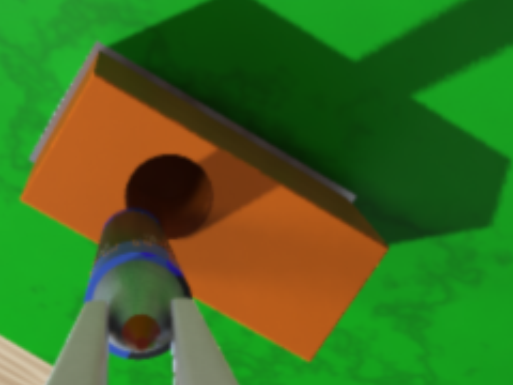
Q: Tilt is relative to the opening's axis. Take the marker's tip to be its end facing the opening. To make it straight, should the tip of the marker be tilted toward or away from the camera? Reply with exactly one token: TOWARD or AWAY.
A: TOWARD
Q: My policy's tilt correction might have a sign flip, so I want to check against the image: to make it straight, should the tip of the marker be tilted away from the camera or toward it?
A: The tip should be tilted toward the camera.
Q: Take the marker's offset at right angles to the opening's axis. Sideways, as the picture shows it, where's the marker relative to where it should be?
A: Too far left
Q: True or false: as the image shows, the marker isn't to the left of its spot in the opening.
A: False
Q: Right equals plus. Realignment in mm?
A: 9.6 mm
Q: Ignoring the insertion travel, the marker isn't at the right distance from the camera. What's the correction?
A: Bring it closer to the camera.
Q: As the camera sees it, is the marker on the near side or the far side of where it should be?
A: the far side
